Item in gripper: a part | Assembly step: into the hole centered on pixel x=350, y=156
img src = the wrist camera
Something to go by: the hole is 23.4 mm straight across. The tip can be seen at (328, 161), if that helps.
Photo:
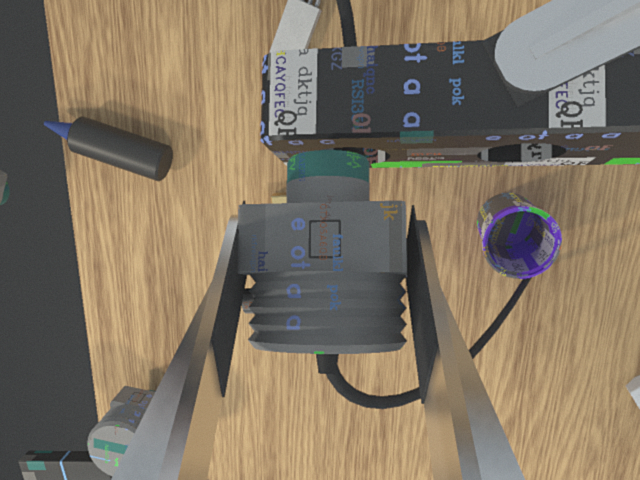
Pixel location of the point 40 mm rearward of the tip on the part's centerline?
(327, 323)

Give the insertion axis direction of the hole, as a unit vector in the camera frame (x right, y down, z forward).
[0.02, -1.00, 0.07]

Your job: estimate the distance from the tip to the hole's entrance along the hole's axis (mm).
6.5 mm

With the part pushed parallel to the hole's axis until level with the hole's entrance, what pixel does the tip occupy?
(328, 135)

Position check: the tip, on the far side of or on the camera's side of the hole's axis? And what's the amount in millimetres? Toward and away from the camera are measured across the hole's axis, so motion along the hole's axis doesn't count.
camera's side, 23.6 mm

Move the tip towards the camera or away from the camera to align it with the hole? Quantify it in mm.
away, 23.6 mm

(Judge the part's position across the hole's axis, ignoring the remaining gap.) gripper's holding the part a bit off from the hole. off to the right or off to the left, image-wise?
to the left

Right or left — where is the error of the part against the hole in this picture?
Left

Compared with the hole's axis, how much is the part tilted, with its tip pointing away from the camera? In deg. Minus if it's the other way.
+3

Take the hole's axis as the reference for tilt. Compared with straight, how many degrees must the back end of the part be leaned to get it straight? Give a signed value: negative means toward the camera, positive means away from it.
+3°
